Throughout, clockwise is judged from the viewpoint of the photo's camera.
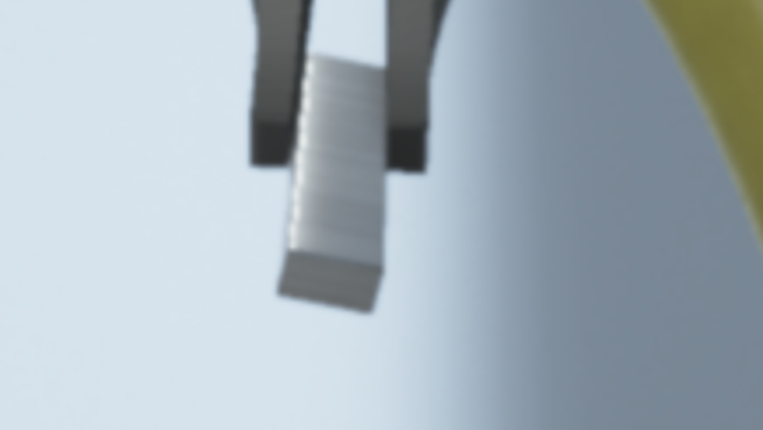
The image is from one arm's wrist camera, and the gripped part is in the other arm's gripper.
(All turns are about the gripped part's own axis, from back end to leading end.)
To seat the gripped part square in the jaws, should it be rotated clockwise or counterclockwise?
counterclockwise
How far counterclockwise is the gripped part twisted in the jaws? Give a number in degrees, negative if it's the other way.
-11.1
